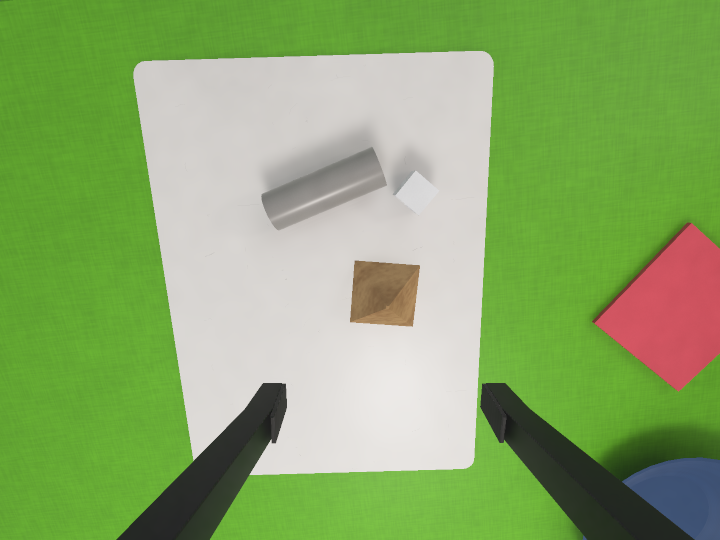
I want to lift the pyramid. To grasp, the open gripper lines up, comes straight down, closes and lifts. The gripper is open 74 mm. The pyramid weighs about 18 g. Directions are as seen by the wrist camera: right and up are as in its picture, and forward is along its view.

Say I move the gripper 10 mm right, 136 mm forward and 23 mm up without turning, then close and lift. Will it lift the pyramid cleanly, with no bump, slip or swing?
No.
